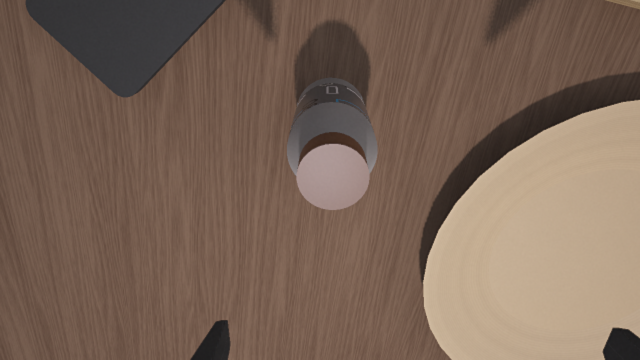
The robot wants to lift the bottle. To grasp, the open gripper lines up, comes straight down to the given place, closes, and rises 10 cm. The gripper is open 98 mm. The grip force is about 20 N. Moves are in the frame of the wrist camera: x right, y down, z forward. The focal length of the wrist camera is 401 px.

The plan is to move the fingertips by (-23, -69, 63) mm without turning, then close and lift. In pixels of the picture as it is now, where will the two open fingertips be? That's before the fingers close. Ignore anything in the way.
(208, 109) and (443, 113)

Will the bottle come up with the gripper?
No
